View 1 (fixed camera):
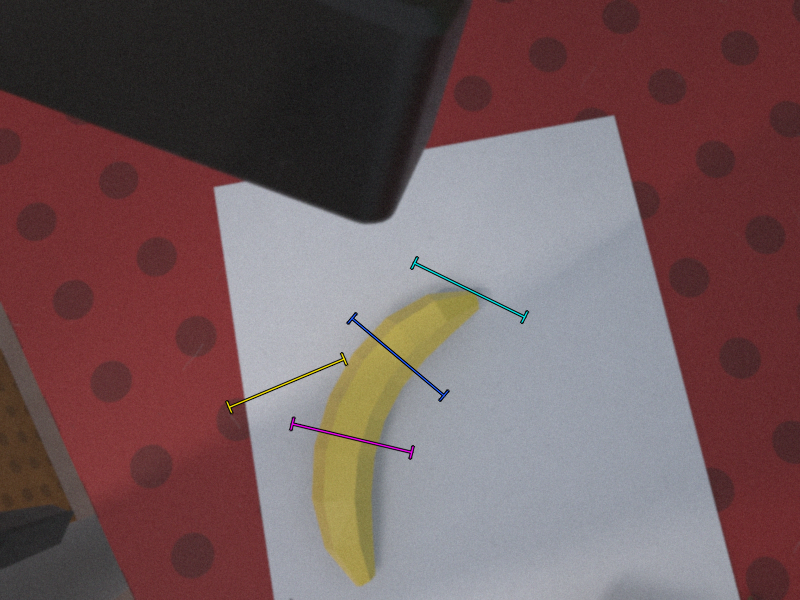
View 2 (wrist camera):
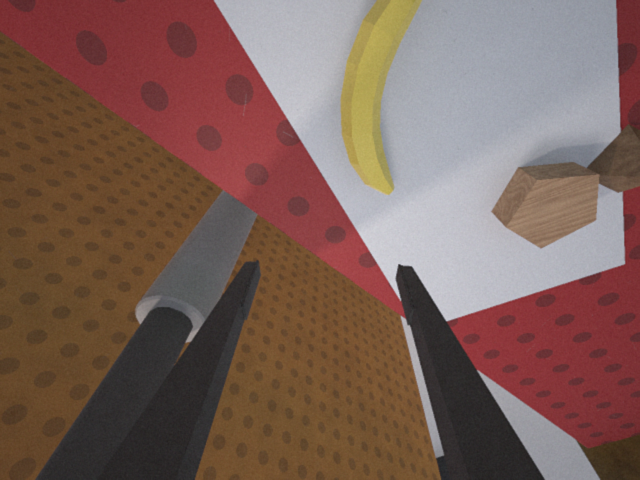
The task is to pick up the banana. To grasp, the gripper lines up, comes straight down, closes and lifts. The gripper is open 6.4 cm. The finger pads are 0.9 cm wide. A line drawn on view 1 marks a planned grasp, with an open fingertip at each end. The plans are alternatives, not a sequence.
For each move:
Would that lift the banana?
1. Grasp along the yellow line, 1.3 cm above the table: No.
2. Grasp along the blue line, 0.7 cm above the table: Yes.
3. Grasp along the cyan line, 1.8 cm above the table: No.
